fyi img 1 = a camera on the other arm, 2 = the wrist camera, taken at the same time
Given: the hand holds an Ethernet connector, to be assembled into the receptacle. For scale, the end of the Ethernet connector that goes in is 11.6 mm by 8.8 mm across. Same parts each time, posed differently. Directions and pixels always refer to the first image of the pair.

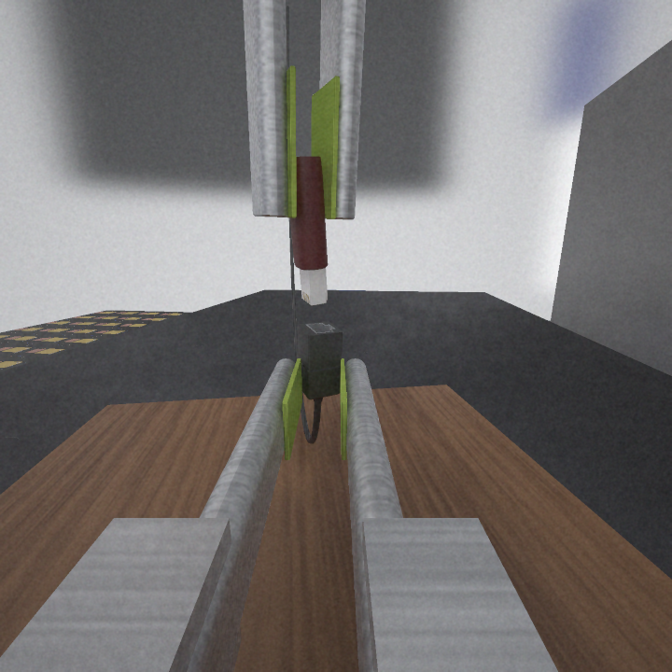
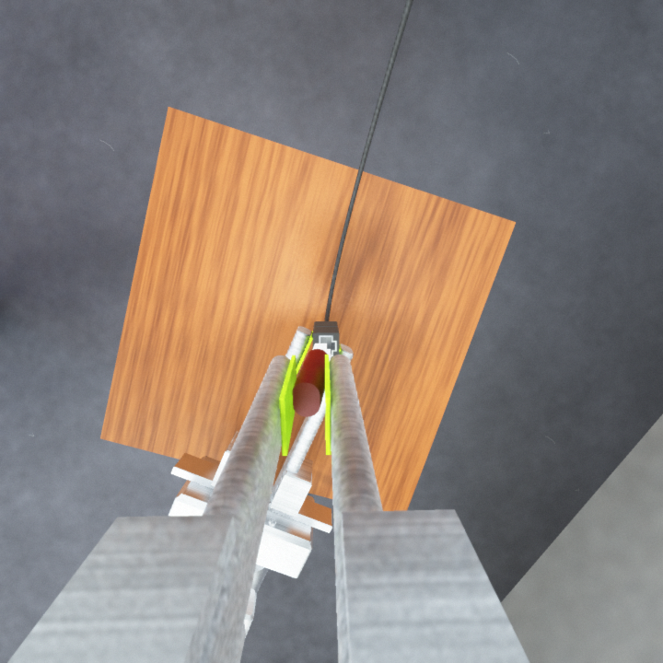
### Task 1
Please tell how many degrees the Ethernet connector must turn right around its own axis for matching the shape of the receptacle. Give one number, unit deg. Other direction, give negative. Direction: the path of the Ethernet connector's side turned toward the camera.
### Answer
0.0

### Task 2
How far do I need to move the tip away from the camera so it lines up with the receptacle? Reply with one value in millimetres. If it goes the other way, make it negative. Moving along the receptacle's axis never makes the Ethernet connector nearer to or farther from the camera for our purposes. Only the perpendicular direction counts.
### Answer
1.0
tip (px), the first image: [313, 301]
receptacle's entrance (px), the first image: [319, 328]
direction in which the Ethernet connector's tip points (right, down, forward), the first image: [0.05, 0.91, 0.40]

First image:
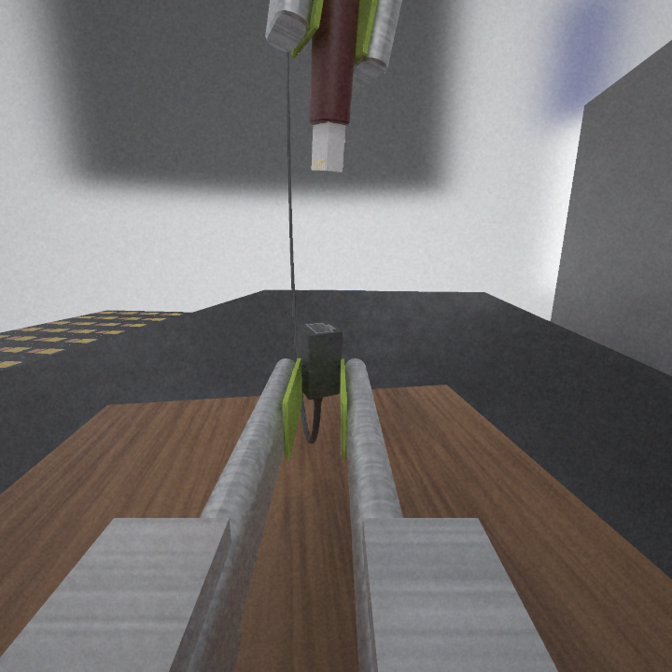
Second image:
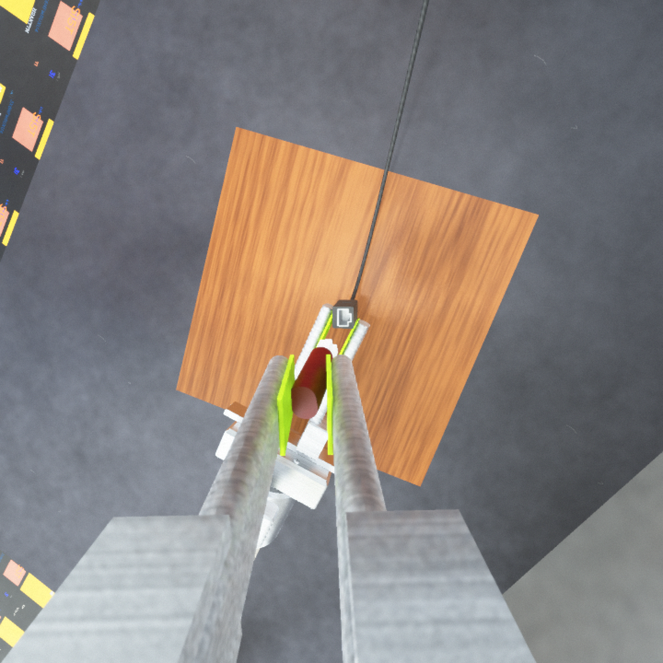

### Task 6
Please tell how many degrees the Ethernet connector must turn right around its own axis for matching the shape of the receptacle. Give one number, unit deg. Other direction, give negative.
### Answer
-7.2

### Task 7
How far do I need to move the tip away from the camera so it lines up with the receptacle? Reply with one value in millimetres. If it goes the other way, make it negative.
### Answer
3.5
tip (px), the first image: [326, 171]
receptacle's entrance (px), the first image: [319, 328]
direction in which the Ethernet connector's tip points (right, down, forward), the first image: [-0.07, 0.90, 0.43]

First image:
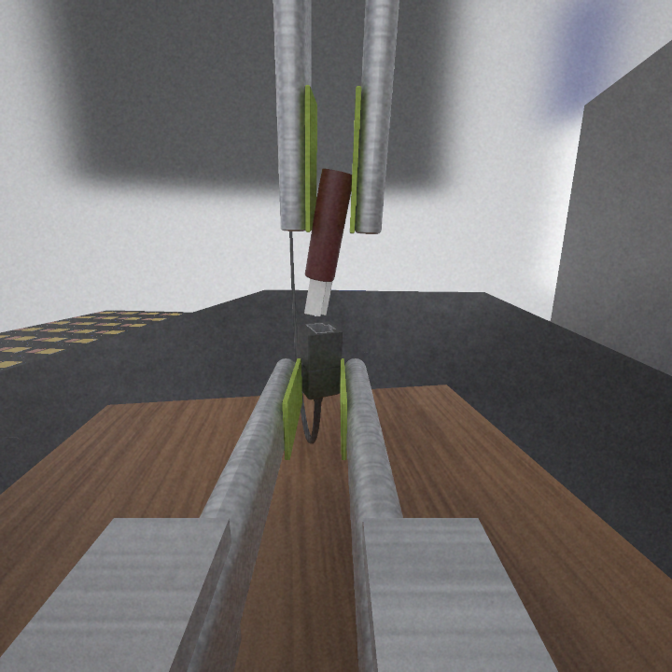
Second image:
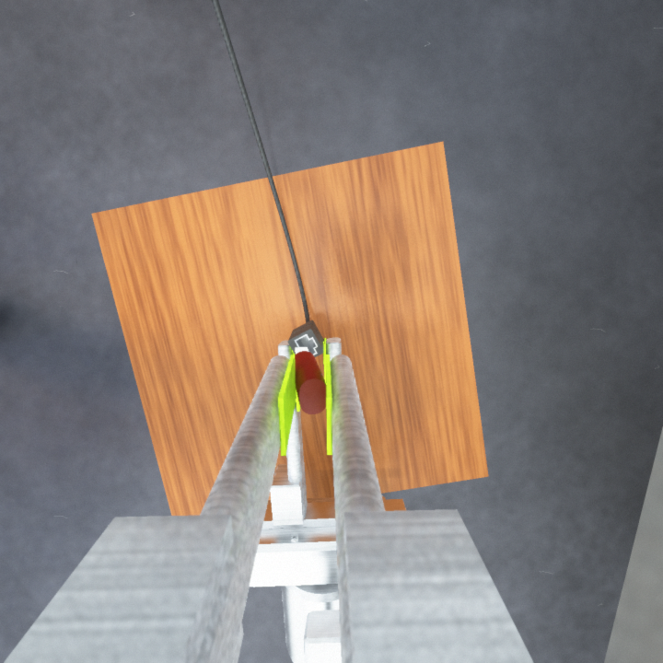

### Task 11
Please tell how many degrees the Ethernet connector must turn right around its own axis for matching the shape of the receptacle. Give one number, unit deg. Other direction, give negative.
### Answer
27.5

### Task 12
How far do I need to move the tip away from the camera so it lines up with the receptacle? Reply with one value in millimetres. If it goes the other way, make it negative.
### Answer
3.4
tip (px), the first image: [313, 311]
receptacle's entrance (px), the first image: [319, 328]
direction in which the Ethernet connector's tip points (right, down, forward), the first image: [-0.19, 0.92, 0.35]

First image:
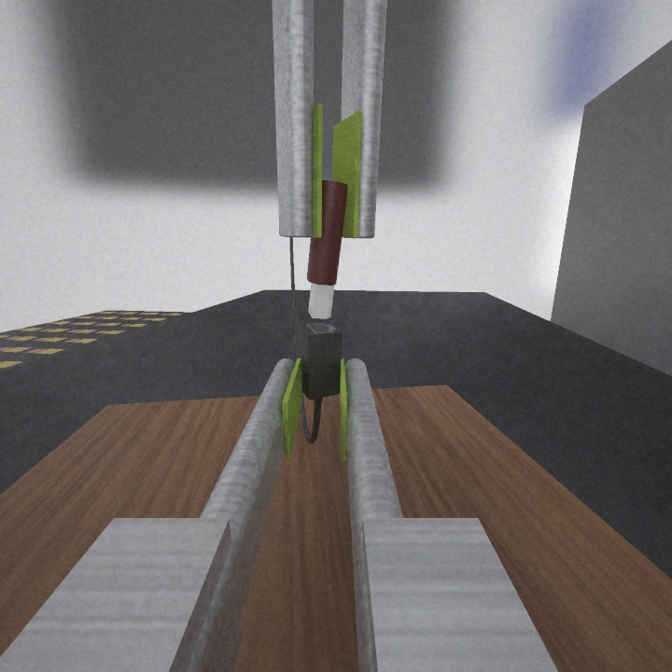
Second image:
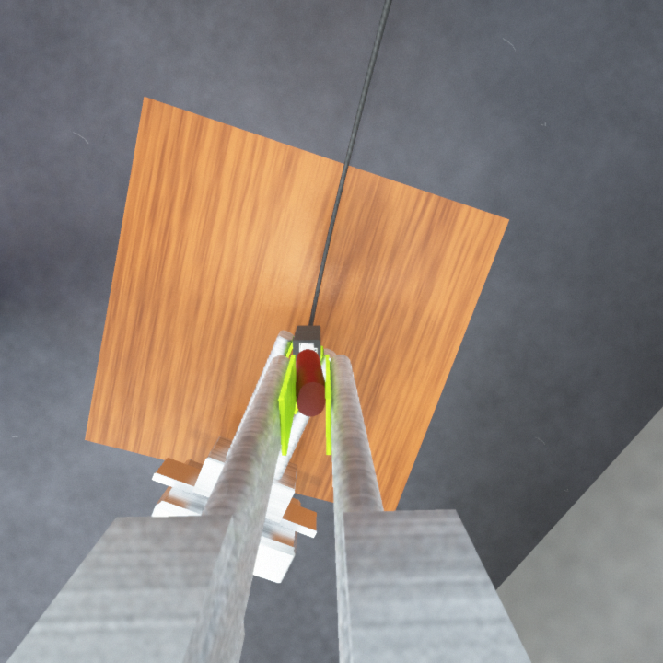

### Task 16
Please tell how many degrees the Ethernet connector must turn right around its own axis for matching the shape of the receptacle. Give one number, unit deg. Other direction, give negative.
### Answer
11.9

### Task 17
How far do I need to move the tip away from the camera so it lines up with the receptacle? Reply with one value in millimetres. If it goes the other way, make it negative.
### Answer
-1.8
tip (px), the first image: [317, 315]
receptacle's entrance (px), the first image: [319, 328]
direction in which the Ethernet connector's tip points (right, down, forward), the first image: [-0.12, 0.95, 0.28]
